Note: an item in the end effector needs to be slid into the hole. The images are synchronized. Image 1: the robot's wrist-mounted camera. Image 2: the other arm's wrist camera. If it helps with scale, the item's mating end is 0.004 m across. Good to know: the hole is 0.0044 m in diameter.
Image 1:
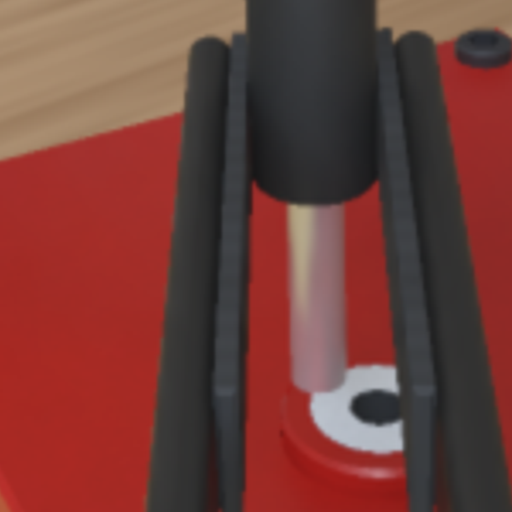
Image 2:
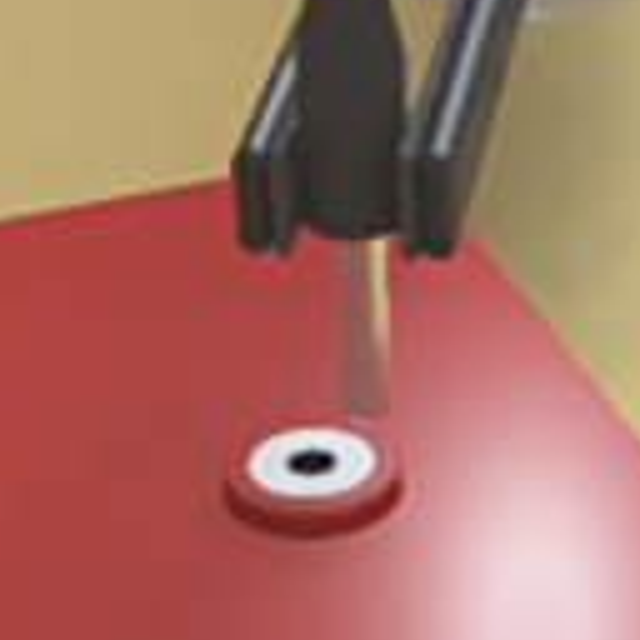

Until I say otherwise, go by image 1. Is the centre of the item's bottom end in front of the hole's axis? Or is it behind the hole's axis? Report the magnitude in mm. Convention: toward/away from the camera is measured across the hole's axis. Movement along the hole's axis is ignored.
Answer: 1.9 mm in front

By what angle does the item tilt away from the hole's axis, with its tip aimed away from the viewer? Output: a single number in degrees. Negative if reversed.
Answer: 0

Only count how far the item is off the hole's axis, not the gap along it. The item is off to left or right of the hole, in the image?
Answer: Left

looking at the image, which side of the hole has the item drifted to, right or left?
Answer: left

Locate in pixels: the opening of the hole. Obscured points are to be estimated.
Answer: [378, 407]

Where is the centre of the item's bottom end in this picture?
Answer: [319, 382]

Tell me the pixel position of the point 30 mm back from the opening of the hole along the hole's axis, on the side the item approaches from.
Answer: [378, 53]

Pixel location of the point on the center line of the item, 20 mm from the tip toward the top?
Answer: [314, 148]

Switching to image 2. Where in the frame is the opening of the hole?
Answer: [311, 462]

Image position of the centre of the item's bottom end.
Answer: [366, 414]

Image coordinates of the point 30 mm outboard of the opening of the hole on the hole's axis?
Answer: [290, 129]

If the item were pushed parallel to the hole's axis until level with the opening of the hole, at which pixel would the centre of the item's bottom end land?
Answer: [368, 453]

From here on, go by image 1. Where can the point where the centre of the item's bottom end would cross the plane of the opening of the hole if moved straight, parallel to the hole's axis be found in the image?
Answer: [319, 423]

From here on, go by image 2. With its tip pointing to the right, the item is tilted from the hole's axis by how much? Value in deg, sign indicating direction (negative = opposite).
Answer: 0

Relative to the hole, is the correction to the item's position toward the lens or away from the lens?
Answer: Toward the lens

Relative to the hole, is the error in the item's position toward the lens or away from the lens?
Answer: Away from the lens

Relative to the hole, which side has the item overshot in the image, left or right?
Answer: Right

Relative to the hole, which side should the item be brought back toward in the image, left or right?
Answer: Left
